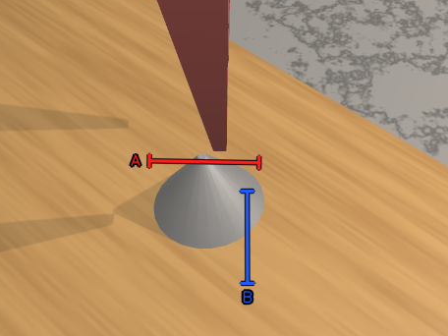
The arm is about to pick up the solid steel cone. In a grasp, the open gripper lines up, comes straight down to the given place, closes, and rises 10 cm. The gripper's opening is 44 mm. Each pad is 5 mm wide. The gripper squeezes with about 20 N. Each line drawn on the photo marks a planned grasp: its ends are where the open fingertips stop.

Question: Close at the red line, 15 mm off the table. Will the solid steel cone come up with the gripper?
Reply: No
